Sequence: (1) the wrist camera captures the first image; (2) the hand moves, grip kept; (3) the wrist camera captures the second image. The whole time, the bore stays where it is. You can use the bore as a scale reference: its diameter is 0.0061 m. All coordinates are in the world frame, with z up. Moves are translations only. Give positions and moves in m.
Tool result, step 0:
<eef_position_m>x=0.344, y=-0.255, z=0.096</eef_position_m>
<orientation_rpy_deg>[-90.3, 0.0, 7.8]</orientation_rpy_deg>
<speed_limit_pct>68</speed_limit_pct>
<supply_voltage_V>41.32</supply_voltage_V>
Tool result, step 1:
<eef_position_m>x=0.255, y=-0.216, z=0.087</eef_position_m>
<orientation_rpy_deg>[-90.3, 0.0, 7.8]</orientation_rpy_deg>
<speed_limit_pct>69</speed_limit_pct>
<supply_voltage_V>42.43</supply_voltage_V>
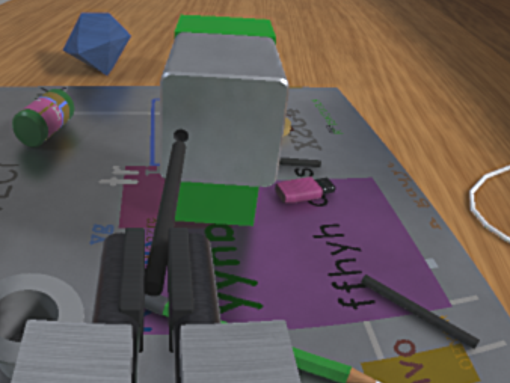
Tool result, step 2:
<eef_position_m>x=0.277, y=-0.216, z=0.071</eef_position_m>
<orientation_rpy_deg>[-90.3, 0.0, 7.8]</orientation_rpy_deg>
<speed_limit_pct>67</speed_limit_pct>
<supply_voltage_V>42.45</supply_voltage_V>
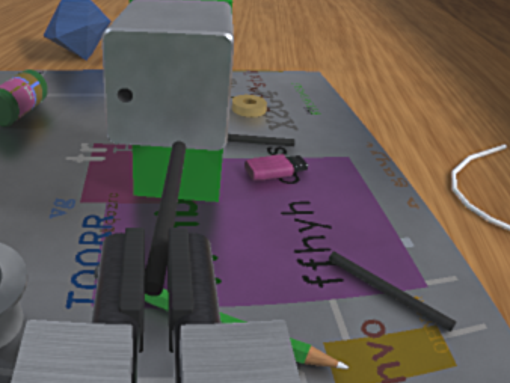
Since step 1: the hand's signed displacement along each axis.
x=0.022, y=0.000, z=-0.016

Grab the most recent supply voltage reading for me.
42.45 V
